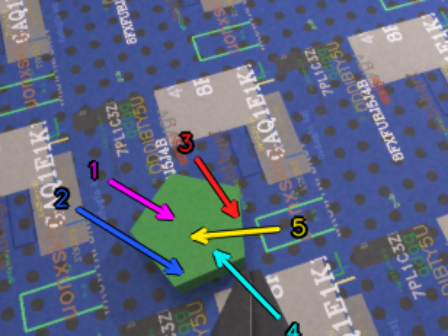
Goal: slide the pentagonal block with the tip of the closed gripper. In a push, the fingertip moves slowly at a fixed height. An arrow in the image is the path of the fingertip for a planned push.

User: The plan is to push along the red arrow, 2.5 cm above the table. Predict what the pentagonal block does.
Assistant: It slides, and turns clockwise by about 35° (seen from above).

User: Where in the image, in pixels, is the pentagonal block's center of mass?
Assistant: (194, 231)

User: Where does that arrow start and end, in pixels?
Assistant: From (197, 159) to (235, 215)
